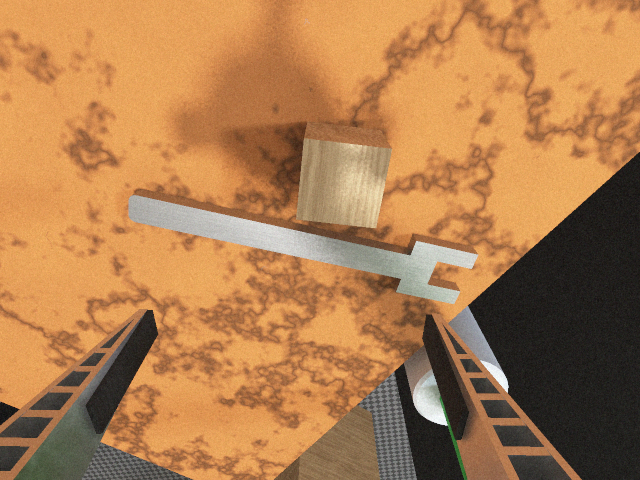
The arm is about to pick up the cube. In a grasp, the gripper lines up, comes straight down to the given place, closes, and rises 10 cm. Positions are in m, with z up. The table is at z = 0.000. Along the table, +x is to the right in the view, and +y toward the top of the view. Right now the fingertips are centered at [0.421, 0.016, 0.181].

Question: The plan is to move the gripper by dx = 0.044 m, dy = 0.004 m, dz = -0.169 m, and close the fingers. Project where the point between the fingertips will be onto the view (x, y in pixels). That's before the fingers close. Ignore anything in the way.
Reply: [371, 165]

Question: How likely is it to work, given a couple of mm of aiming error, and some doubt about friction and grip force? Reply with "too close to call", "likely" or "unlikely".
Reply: unlikely
